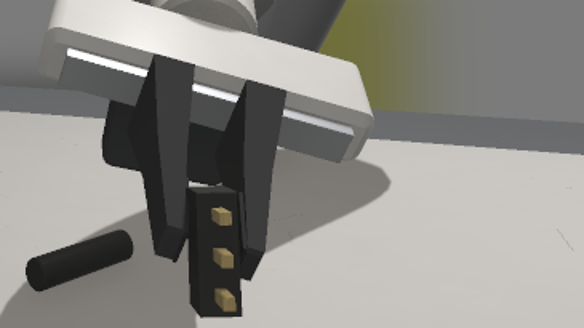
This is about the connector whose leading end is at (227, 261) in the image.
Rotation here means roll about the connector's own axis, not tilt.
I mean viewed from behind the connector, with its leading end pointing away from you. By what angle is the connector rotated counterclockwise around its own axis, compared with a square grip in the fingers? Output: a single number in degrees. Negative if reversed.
-16.0
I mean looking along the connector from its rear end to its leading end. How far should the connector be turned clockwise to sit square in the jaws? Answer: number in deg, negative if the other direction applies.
-16.0
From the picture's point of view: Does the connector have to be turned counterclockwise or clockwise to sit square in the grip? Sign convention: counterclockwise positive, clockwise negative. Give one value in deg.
-16.0
